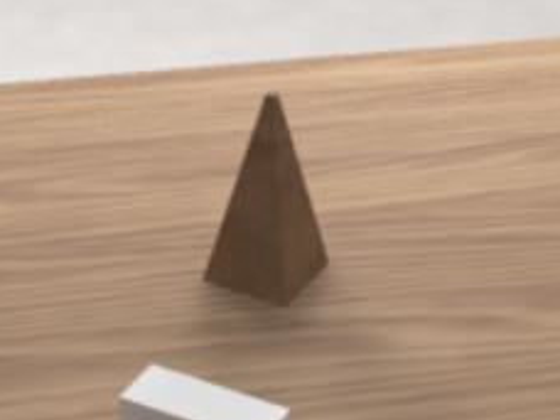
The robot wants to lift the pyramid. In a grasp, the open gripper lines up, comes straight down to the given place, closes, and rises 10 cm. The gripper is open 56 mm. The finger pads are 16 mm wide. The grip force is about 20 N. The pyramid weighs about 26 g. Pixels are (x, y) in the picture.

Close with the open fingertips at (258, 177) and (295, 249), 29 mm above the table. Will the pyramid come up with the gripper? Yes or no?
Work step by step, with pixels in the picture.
Way in: clear.
The fingers overlap it by 52 mm from their tips.
Width at the pads: 36 mm
Once gripped, the pads press on it about 15° from head-on.
Weight: about 26 g
Center of mass: (267, 224), 2 mm horizontally from the middle of where it's gripped
The pads can hold that.
Answer: Yes
